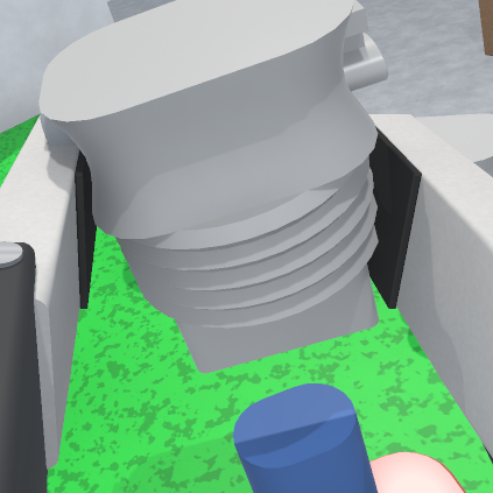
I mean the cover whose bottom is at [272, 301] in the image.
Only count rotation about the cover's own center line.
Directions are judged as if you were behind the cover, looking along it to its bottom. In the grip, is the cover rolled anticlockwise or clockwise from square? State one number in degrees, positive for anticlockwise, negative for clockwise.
+2.7
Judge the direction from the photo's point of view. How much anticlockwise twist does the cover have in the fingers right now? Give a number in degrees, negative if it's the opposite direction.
+2.7
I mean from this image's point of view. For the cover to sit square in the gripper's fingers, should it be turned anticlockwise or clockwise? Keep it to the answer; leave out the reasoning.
Clockwise
